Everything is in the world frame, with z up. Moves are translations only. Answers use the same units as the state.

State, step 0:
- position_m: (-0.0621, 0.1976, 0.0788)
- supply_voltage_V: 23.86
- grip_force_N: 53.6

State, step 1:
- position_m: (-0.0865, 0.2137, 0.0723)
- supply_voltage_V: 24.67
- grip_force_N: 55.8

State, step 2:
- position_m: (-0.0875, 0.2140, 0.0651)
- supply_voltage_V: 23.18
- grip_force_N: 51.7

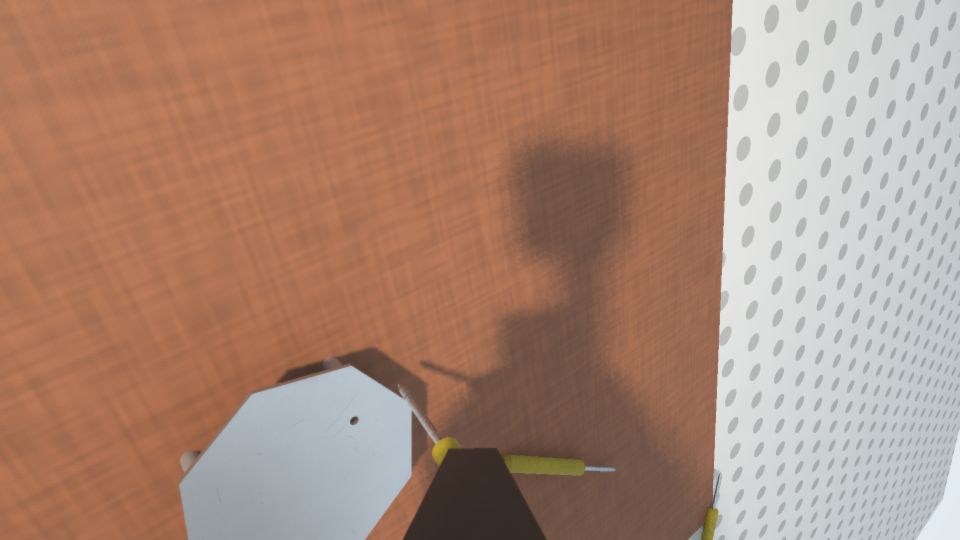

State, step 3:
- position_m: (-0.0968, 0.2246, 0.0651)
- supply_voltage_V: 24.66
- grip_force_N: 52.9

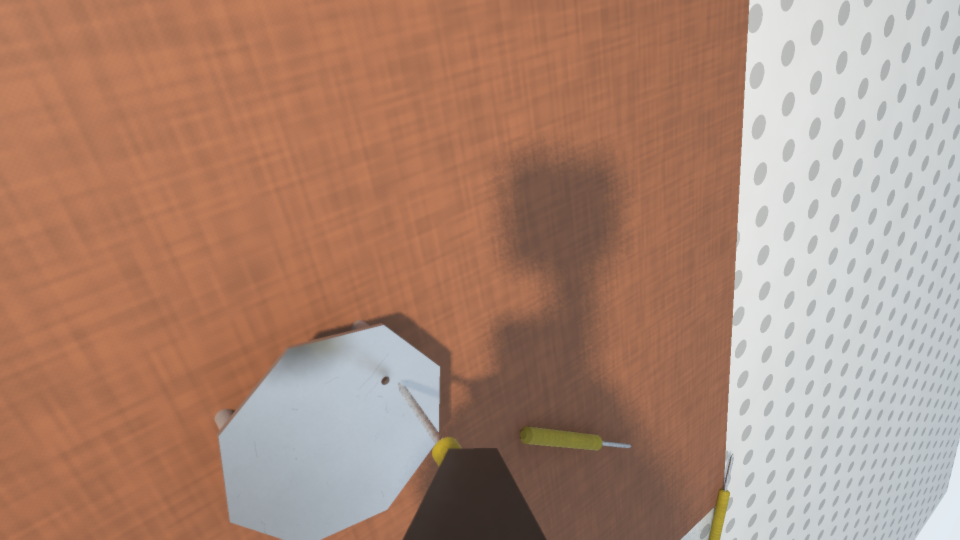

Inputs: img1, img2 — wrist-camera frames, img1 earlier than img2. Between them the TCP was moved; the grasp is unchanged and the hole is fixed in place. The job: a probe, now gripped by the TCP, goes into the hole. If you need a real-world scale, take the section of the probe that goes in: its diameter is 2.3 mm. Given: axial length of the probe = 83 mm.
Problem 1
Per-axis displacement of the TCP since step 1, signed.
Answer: (-0.0103, 0.0109, -0.0072)
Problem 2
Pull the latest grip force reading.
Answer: 52.9 N
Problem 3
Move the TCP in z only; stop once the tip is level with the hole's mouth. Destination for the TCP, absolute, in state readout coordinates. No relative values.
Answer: (-0.0968, 0.2246, 0.0626)
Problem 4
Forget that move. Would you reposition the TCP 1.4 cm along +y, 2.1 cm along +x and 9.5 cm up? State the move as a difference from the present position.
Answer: (0.0210, 0.0140, 0.0950)
